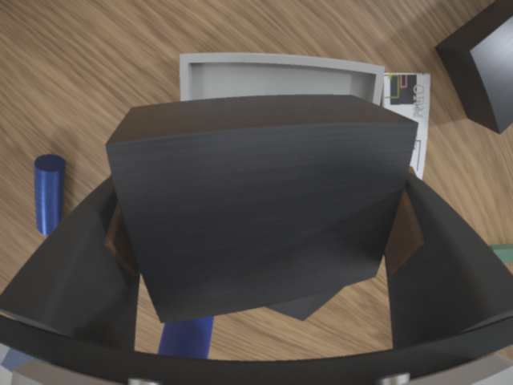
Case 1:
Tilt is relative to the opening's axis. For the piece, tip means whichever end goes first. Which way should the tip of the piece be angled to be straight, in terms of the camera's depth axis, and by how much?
Away from the camera, 3°
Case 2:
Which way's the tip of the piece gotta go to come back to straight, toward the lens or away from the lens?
Away
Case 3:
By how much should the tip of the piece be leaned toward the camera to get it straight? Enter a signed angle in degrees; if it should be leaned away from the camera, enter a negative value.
-3°
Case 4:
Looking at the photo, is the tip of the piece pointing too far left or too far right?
It's pointing too far left.
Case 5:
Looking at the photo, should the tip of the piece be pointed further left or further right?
It should be pointed further right.
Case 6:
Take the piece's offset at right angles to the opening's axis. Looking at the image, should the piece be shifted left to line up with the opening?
No
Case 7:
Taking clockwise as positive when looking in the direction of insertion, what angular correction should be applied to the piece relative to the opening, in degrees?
2°
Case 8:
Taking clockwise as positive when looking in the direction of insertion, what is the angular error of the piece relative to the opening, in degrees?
-2°
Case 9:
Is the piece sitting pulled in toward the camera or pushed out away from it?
Pushed out away from the camera, 2.5 mm.
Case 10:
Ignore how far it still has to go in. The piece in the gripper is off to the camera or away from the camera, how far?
Away from the camera, 2.5 mm.
